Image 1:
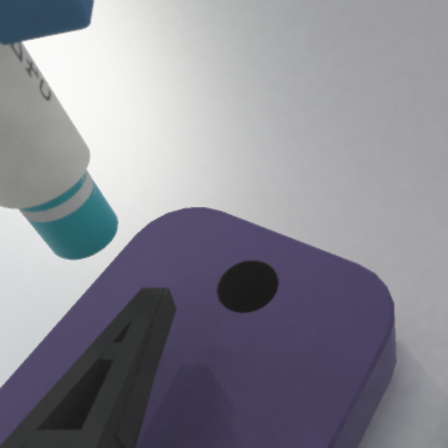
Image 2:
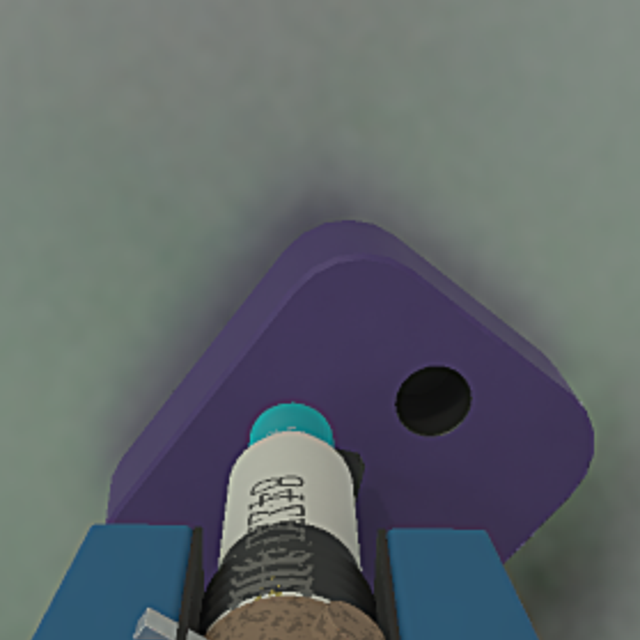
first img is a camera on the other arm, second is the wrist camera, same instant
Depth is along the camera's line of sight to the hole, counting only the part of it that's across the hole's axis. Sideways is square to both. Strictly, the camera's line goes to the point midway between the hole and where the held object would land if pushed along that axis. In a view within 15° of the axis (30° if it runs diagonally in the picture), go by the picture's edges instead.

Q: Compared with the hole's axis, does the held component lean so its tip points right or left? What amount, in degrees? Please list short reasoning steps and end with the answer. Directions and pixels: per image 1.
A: Tip at (86, 234)
20 mm back along its center line: (21, 145)
If it were straight, that would be at (31, 148)
The difference has a component of 8.8 px left
At about 8.05 px/mm, that's 8.8 / 8.05 = 1.1 mm
Its tail end leans asin(1.1 / 20) = 3° that way, so its tip points right
Final answer: Right, 3°
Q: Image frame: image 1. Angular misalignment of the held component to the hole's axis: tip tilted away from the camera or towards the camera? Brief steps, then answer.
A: If it were straight, the held component would be seen about 43° from end-on
It's seen about 48° from end-on
Its tail end leans 48 - 43 = 5° away from the camera, so its tip points towards the camera
Final answer: Towards
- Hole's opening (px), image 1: (247, 285)
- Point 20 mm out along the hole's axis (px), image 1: (224, 219)
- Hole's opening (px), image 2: (433, 401)
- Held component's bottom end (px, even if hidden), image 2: (291, 440)
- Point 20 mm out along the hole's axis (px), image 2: (460, 464)
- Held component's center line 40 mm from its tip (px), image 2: (289, 598)
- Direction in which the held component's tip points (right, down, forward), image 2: [-0.02, -0.45, 0.89]
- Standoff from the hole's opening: 18.7 mm
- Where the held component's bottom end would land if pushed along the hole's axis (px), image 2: (282, 383)
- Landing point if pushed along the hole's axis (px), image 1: (124, 294)
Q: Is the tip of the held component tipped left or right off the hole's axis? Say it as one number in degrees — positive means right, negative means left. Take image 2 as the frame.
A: 3
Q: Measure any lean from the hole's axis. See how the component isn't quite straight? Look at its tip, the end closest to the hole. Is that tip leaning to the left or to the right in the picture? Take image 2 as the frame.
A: Right
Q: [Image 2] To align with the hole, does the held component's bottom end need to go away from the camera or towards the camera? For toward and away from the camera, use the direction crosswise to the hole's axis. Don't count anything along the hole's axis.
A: Away
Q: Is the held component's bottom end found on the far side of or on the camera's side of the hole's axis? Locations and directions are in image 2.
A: Camera's side
